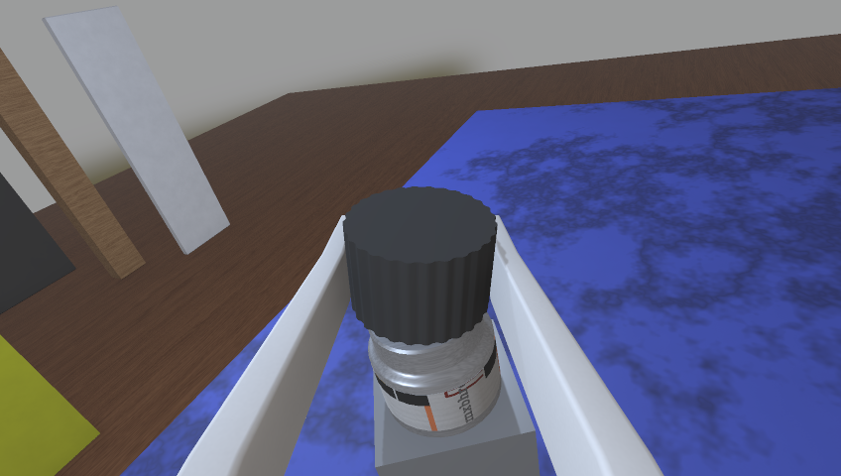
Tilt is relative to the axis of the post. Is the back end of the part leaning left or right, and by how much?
Right, 11°
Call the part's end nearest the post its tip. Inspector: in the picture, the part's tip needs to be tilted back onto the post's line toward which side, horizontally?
Right
